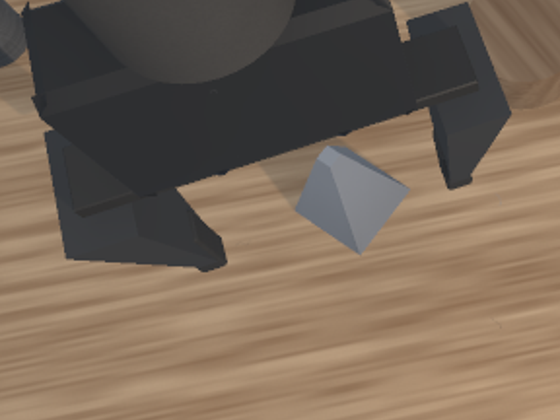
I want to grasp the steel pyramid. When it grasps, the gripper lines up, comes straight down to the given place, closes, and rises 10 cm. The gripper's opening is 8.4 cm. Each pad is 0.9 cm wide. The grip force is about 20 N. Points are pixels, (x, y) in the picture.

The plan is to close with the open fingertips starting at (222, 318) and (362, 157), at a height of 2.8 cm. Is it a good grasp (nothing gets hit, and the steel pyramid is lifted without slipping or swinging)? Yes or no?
Yes
